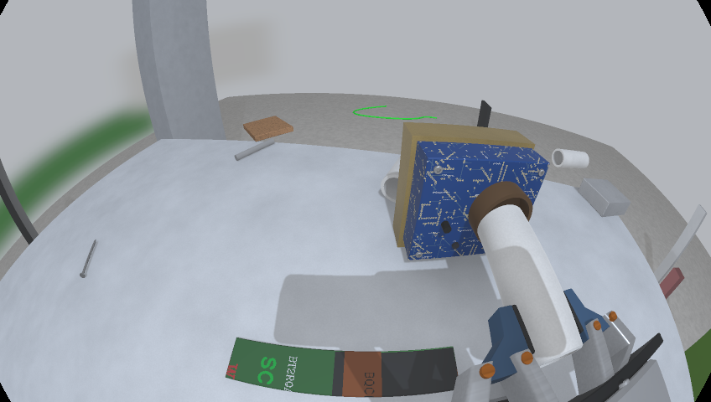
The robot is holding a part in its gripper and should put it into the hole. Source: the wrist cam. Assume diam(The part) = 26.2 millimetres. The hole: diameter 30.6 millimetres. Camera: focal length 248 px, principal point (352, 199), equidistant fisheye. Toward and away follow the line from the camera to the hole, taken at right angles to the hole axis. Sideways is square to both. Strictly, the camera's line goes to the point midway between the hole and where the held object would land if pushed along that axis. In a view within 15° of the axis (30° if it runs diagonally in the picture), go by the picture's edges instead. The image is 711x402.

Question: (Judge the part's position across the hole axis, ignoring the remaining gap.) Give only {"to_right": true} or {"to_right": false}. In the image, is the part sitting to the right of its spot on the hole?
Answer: {"to_right": false}
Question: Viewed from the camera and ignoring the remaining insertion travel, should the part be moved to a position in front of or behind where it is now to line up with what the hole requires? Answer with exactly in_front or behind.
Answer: behind
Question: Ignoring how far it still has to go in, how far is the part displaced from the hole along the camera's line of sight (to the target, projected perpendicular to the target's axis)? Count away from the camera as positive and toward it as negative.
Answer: -3.1 mm
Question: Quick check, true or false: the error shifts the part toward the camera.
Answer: True
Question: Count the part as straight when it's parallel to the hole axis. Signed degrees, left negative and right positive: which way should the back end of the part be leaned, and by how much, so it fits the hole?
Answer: +6°
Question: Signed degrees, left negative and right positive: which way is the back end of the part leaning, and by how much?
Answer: -6°
